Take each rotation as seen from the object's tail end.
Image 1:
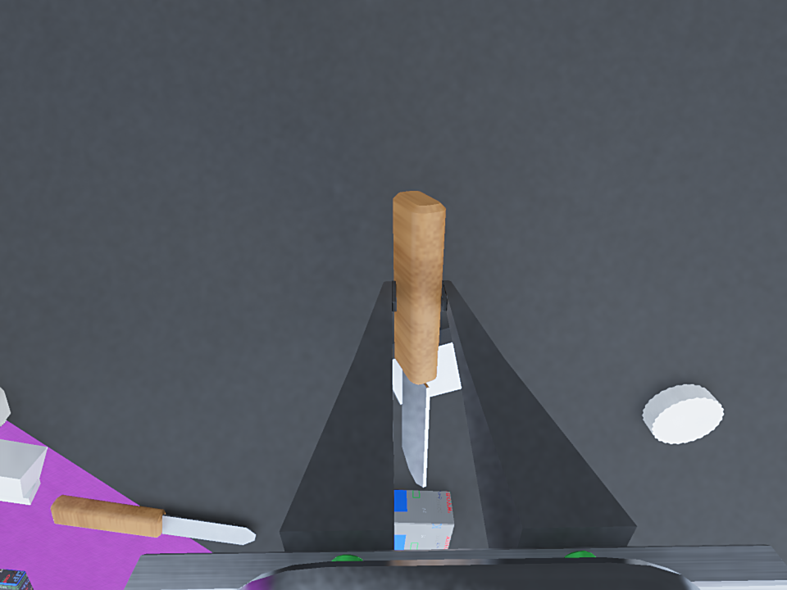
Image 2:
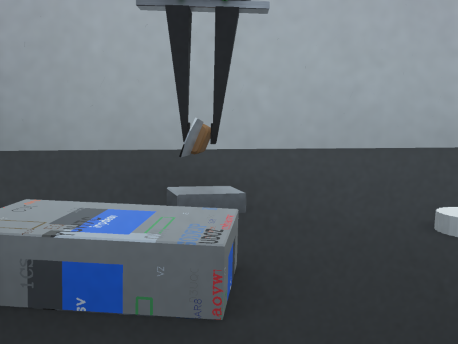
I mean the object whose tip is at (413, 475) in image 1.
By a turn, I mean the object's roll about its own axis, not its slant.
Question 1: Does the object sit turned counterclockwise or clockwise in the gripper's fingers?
Counterclockwise

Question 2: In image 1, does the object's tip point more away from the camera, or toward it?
Away
